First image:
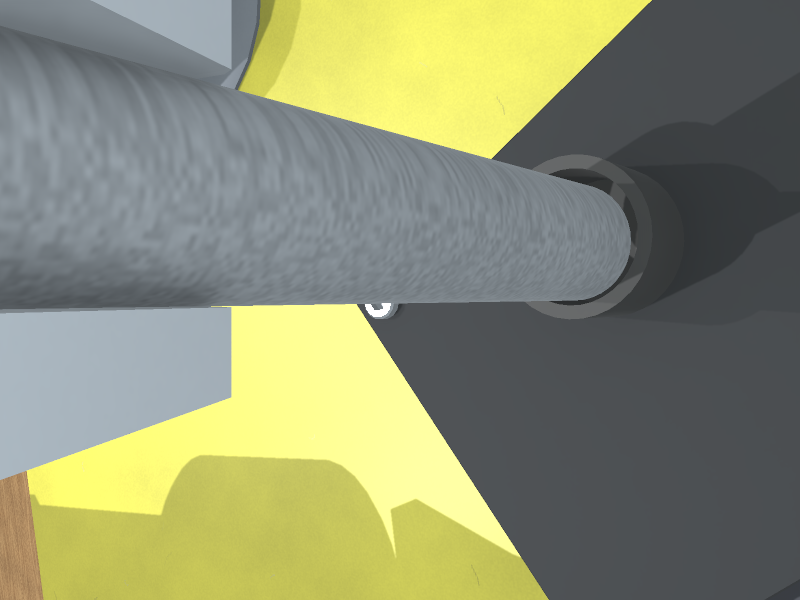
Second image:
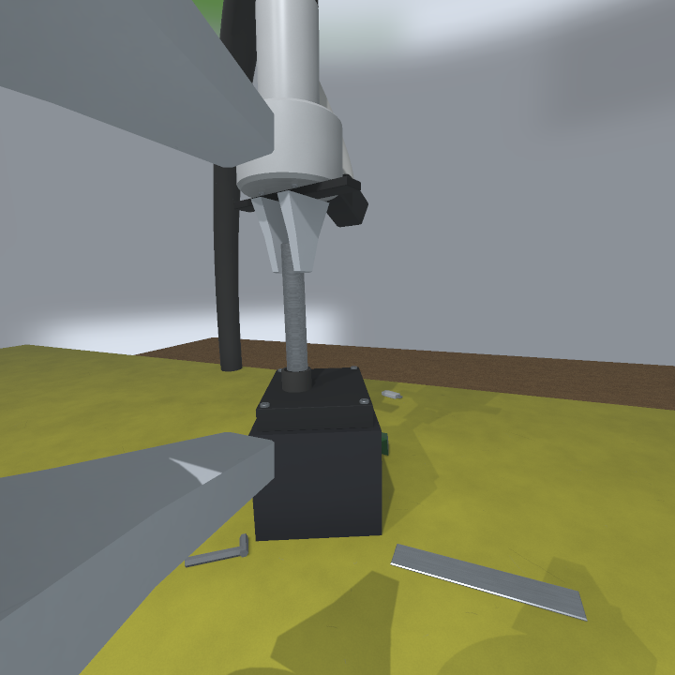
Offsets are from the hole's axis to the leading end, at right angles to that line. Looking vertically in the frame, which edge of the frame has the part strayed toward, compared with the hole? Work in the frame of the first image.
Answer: The bottom edge
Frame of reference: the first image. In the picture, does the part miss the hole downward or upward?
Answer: It misses downward in the picture.
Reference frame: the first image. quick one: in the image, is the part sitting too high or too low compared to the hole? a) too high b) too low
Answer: b
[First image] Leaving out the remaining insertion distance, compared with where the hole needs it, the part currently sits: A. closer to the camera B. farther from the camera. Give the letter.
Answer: A
